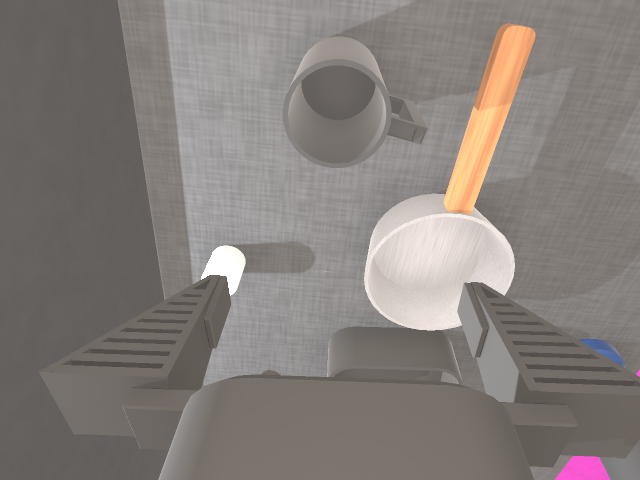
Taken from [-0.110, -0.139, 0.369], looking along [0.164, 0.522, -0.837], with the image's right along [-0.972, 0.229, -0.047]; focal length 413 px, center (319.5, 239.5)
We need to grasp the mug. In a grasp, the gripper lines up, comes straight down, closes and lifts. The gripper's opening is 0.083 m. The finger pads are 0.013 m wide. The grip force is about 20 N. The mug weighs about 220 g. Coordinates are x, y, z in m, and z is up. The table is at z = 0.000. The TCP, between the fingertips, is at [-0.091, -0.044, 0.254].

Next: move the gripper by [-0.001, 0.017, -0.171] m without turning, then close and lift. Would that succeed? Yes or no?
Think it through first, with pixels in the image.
Open fingertips: [293, 156] and [407, 158]
Their height above the table: 0.083 m
Way in: clear.
The fingers overlap it by 0.019 m from their tips.
They meet a corner or a slope.
That's too steep for friction to hold.
Answer: No

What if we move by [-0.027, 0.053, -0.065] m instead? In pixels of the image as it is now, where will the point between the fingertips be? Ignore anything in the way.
[411, 281]

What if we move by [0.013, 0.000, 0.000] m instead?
[307, 298]

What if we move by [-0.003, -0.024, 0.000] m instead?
[339, 236]

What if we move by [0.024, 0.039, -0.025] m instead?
[309, 328]

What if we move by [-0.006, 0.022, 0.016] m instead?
[374, 368]

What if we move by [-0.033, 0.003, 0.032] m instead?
[459, 356]

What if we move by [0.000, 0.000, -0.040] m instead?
[343, 234]
